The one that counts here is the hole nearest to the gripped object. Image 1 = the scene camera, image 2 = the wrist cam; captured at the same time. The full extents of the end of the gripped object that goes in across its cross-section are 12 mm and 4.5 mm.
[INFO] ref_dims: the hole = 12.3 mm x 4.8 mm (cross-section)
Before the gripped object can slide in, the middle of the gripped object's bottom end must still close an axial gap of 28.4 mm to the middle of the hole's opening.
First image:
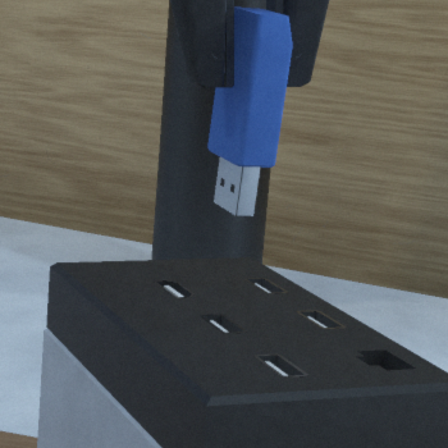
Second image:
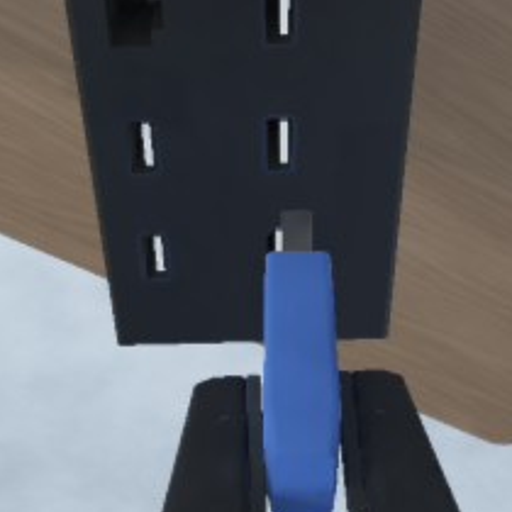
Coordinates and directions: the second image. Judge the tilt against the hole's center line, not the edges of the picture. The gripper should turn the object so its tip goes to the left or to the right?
So the tip goes to the left.
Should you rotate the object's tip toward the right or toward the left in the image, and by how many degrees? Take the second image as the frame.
Toward the left, 2°
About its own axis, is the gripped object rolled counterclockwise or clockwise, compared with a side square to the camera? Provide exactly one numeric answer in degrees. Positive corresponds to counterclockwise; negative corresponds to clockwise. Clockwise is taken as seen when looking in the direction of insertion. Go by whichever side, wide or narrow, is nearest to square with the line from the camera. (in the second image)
-2
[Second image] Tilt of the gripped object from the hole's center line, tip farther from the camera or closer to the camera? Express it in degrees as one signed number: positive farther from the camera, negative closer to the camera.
3
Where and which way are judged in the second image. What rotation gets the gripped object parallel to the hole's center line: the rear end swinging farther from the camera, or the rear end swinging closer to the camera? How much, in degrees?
farther, 3 degrees
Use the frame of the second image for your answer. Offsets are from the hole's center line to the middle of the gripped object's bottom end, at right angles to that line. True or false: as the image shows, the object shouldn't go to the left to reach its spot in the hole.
False
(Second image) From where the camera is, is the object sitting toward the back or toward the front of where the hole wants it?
front
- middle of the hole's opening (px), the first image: (223, 323)
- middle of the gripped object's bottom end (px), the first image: (233, 209)
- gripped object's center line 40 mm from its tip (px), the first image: (257, 35)
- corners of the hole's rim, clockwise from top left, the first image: (202, 316), (221, 315), (244, 331), (225, 332)
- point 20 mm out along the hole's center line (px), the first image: (230, 241)
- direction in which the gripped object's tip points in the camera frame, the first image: [-0.09, 0.97, 0.23]
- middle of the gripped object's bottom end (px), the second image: (296, 238)
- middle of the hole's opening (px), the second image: (279, 144)
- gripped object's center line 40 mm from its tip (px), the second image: (301, 451)
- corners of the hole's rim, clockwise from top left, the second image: (266, 118), (292, 118), (292, 169), (266, 170)
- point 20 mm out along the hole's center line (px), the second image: (283, 217)
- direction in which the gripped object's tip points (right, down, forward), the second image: [0.01, -0.54, 0.84]
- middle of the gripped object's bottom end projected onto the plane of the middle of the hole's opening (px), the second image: (288, 130)
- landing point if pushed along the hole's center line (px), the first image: (222, 328)
